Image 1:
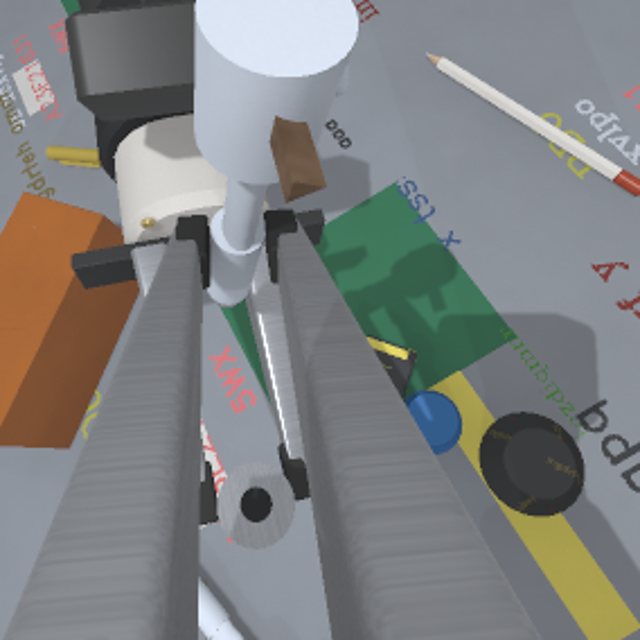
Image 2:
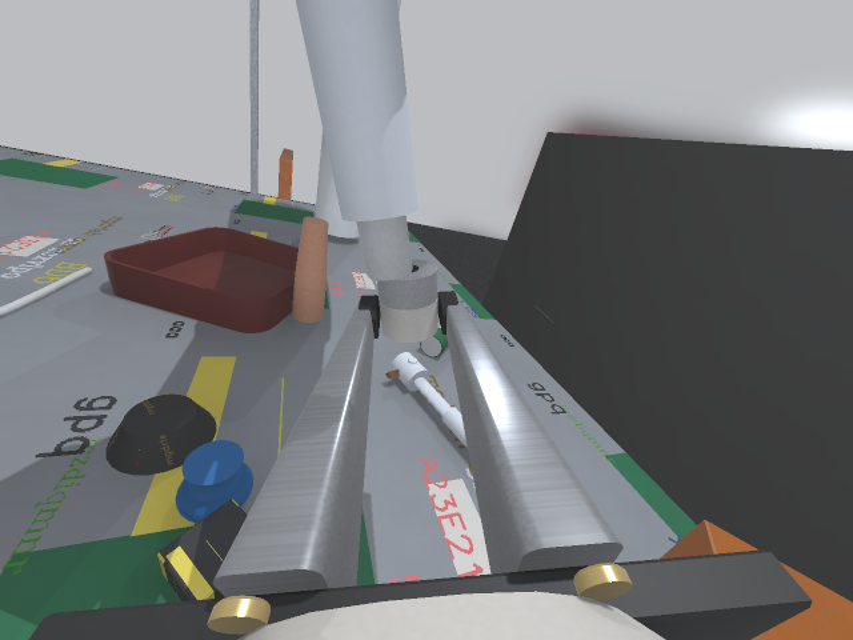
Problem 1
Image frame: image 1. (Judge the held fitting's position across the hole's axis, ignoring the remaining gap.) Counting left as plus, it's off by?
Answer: 9.4 mm
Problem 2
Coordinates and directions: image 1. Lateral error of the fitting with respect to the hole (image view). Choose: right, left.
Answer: Left
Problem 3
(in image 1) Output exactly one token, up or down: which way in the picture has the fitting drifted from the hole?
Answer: up
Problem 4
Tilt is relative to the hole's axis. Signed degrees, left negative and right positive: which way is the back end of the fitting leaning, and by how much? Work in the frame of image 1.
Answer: +4°
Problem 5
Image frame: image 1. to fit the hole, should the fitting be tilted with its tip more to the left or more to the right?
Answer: right
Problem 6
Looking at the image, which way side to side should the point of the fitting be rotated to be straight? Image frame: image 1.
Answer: Right
